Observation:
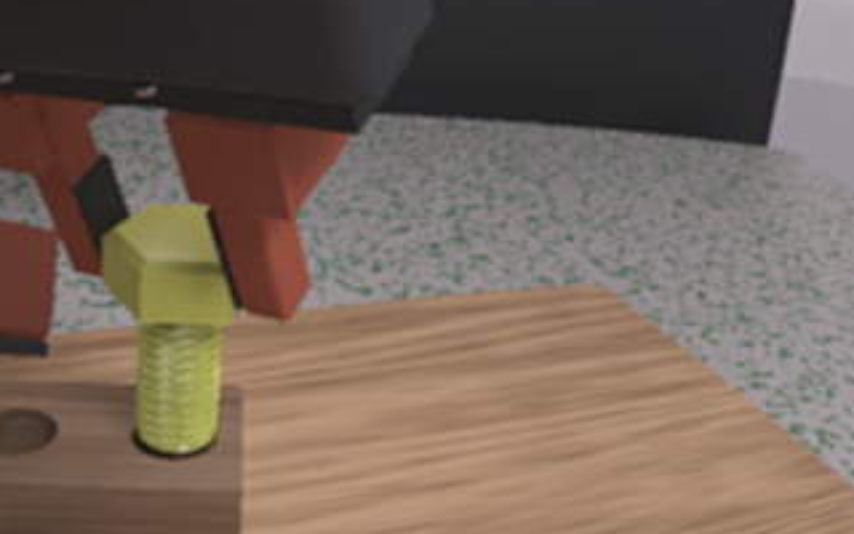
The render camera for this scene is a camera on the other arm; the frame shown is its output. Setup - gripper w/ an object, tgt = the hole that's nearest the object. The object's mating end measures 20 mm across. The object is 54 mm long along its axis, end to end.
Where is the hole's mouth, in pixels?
[173, 435]
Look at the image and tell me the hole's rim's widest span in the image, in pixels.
85 px
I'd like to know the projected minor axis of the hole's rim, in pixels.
47 px
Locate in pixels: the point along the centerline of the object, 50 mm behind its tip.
[184, 249]
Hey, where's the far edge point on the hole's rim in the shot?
[173, 413]
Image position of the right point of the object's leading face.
[212, 430]
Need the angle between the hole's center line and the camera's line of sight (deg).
57°
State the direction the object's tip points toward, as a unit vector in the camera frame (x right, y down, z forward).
[-0.10, 0.82, 0.56]
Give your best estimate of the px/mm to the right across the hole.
4.0
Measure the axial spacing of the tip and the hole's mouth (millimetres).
2.5 mm
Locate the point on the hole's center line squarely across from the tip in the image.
[173, 427]
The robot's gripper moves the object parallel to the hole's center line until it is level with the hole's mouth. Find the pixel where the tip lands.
[176, 437]
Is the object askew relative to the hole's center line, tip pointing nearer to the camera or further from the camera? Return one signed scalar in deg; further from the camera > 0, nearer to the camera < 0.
5
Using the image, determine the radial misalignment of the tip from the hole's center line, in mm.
1.1 mm
